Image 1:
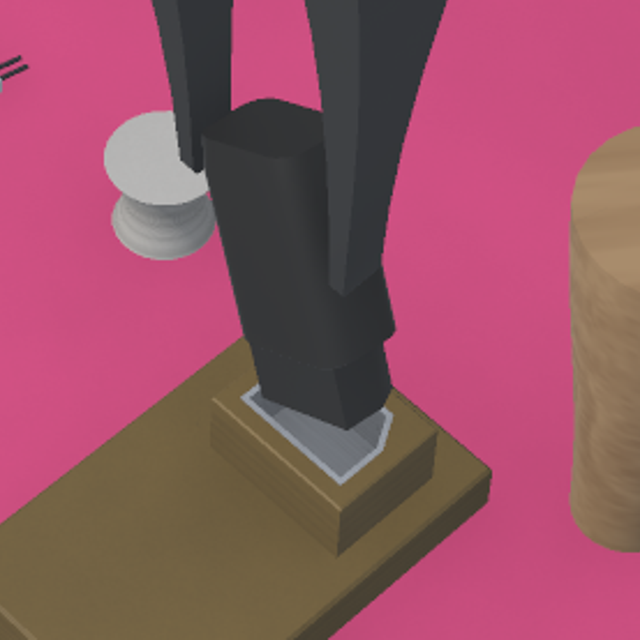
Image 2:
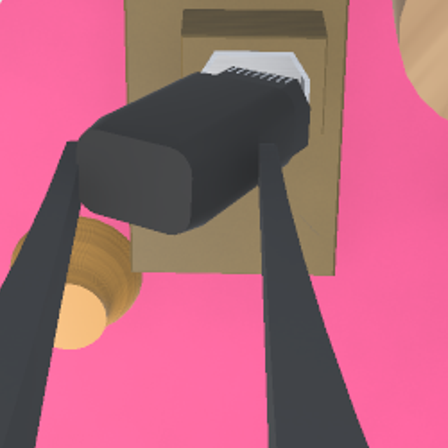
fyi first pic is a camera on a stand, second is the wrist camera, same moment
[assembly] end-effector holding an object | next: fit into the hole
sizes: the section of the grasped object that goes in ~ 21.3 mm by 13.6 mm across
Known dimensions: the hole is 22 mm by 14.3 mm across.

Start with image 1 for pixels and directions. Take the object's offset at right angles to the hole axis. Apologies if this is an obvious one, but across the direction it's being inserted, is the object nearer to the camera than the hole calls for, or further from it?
nearer
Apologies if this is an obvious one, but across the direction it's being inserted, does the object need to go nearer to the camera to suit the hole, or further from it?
further
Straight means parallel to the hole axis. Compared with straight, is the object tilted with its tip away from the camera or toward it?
It's tilted with its tip toward the camera.
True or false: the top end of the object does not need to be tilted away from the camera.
True
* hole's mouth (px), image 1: (324, 413)
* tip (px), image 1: (334, 396)
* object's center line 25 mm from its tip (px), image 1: (304, 267)
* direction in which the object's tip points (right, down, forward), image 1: [0.17, 0.89, 0.42]
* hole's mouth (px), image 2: (253, 86)
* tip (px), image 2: (263, 103)
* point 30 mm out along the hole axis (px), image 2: (256, 155)
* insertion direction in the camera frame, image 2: [0.04, -0.35, 0.93]
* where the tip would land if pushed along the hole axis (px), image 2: (262, 87)
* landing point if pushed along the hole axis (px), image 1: (332, 421)
